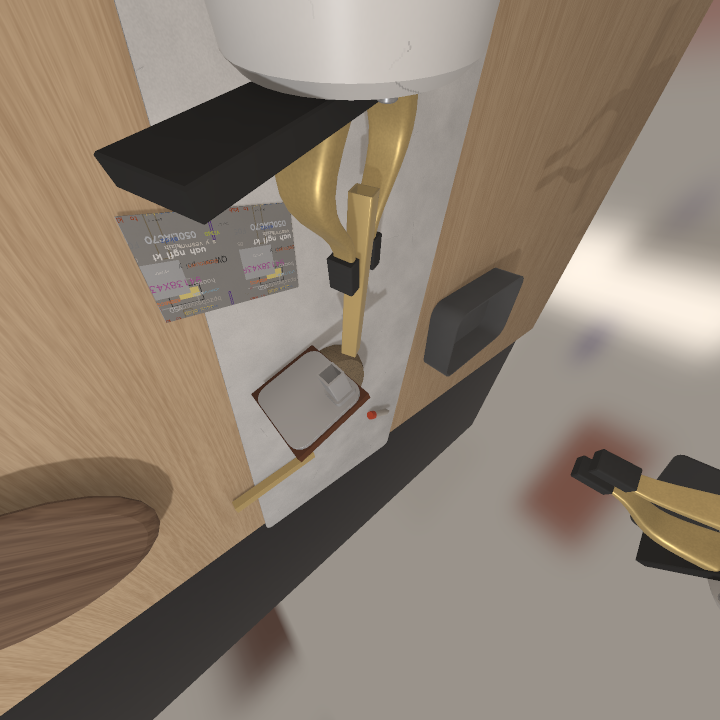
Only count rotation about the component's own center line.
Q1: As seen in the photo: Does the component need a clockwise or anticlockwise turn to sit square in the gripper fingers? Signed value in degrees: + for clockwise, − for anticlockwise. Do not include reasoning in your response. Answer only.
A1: +11
